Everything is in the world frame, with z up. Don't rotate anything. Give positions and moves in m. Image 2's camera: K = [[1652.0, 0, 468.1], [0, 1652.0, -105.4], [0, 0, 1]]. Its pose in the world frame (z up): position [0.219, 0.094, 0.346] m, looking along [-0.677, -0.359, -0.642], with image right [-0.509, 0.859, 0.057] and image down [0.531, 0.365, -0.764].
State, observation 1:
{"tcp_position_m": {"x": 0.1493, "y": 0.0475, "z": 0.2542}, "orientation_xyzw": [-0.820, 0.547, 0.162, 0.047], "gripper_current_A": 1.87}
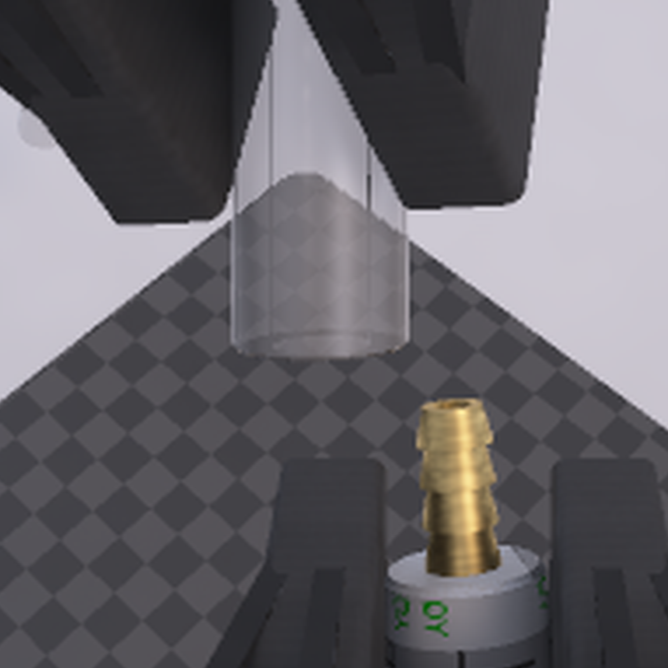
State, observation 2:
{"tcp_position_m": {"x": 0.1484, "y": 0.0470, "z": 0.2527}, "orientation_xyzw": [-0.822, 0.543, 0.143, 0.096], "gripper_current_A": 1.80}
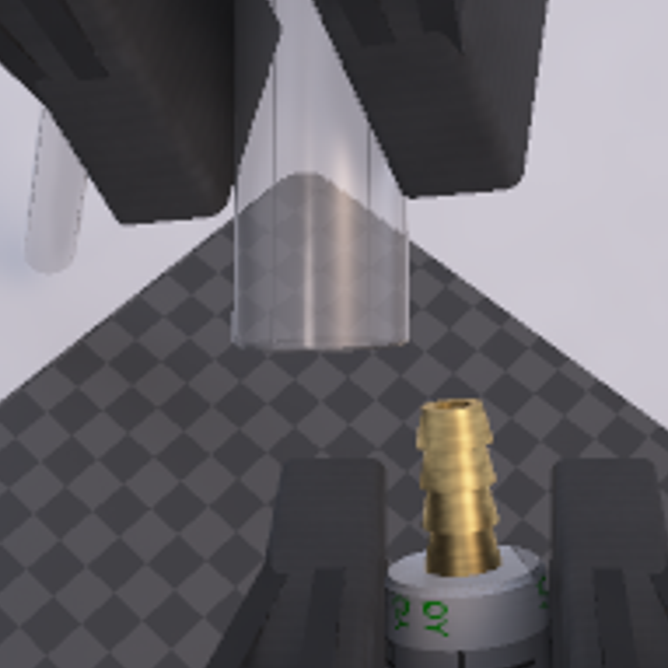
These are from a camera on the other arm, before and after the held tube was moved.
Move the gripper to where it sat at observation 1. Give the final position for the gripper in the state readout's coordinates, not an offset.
{"x": 0.1493, "y": 0.0475, "z": 0.2542}

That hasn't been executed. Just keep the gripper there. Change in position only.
{"x": 0.0000, "y": 0.0000, "z": 0.0000}

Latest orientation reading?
[-0.822, 0.543, 0.143, 0.096]
